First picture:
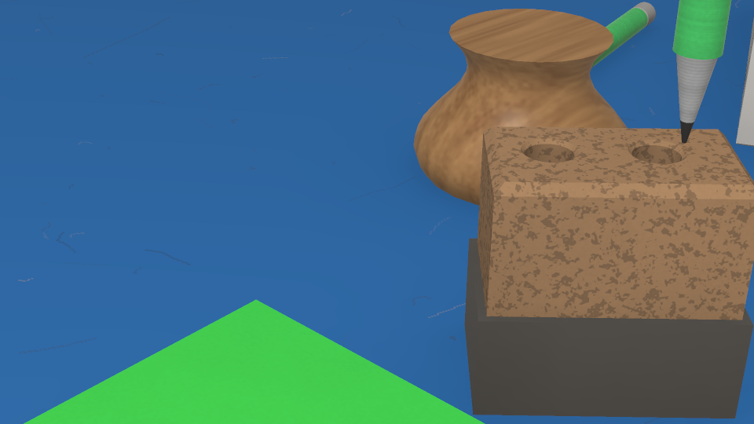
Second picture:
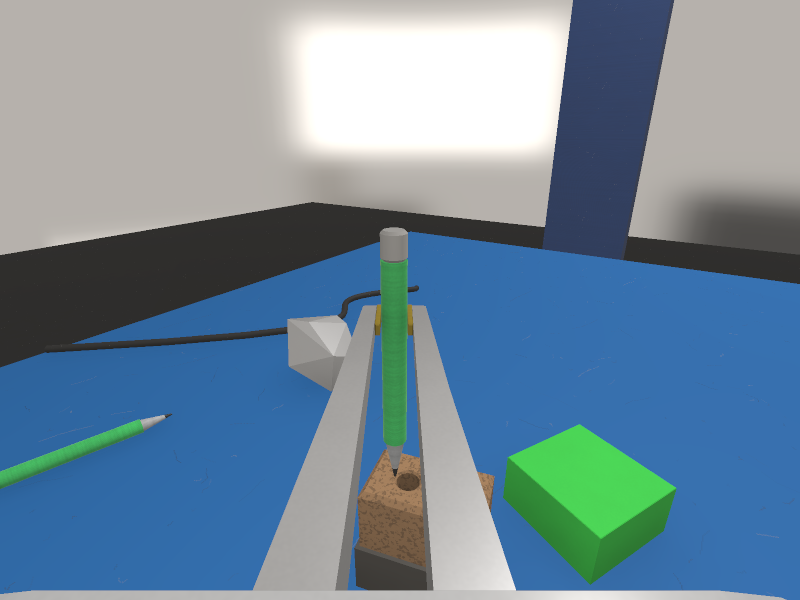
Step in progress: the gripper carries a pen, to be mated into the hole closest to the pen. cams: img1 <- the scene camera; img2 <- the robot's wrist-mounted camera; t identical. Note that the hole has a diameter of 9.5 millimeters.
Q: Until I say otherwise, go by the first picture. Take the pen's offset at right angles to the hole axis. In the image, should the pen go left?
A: Yes

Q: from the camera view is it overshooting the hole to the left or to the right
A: to the right

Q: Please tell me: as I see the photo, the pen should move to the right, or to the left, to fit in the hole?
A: To the left

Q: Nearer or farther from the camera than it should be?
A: farther

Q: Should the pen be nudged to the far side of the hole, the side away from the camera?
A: No
